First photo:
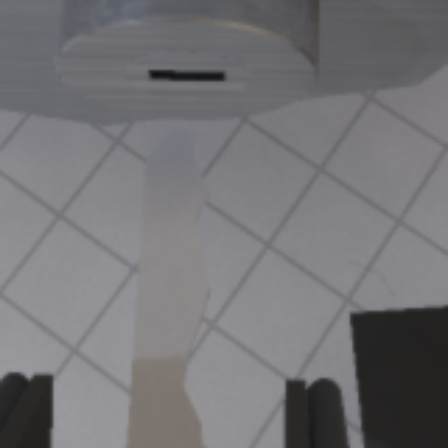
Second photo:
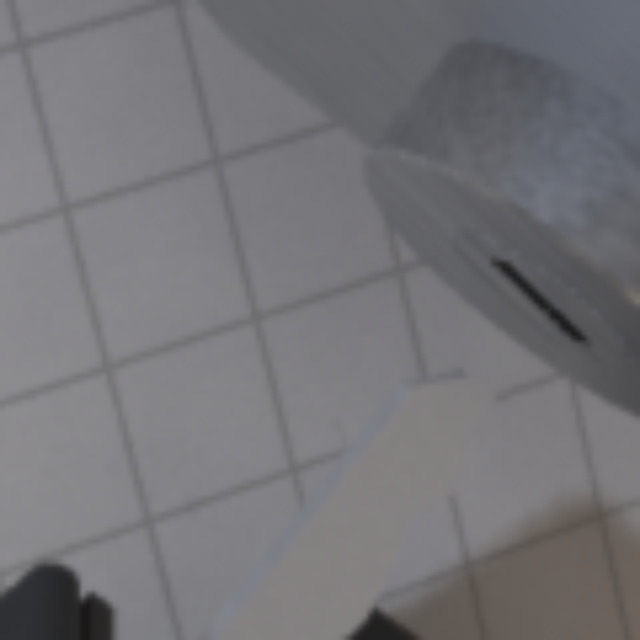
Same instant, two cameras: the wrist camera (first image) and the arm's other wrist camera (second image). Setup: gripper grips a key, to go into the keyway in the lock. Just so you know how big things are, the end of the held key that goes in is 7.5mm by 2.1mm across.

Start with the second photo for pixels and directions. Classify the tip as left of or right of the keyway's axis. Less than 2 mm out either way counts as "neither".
neither

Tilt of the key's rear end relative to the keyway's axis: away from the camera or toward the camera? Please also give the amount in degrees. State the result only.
0°

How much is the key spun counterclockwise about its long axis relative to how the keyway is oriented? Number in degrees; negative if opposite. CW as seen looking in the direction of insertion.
0
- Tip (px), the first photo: (184, 134)
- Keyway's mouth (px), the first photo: (187, 75)
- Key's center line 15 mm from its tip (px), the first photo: (176, 279)
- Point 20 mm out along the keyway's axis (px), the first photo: (178, 263)
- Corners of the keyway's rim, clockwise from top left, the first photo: (148, 69), (225, 71), (225, 81), (150, 79)
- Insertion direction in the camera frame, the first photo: [0.02, -0.87, 0.48]
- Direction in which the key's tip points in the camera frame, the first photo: [0.02, -0.87, 0.49]
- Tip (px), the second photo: (476, 384)
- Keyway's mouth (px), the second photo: (540, 300)
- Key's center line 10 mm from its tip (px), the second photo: (377, 512)
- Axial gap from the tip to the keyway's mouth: 6.6 mm
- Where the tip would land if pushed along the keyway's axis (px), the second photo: (541, 300)
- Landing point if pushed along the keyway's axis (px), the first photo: (187, 74)

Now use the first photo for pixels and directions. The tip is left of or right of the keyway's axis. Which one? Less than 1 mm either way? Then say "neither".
neither
